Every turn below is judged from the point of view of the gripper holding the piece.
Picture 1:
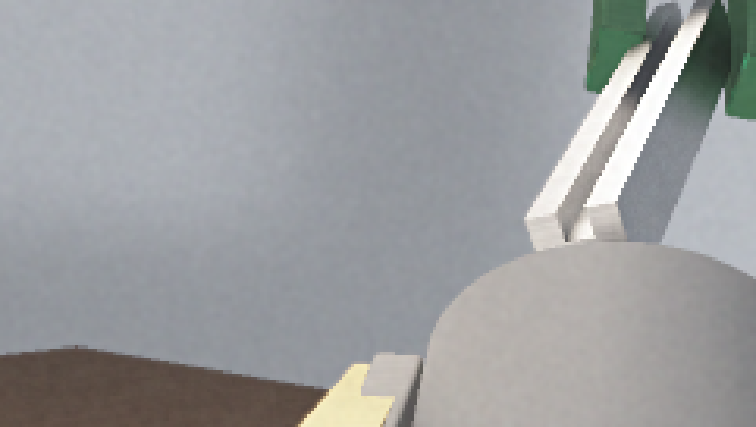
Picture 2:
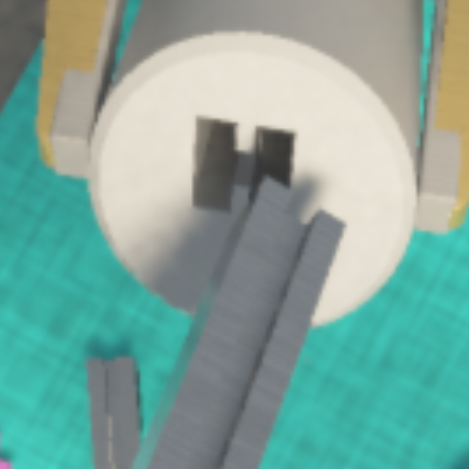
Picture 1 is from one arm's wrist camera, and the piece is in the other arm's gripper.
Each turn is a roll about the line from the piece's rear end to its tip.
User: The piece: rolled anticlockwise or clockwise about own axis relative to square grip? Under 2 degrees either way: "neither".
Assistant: clockwise
